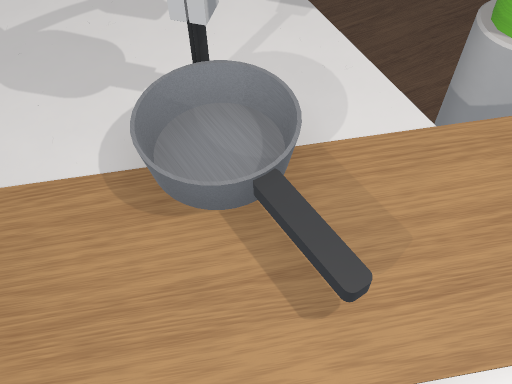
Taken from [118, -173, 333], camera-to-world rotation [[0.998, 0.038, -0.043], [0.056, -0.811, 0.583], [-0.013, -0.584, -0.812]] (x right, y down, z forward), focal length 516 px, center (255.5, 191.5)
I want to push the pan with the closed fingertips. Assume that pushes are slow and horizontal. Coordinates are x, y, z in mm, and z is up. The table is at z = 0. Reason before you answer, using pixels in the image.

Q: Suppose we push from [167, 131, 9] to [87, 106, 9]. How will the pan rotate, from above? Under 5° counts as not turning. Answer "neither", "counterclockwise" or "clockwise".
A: Center of mass: [224, 146]
Path: [339, 127] to [243, 146]
Looking along the push, its line passes 1 mm right of the center of mass.
That leaves almost no lever to turn it.
Answer: neither
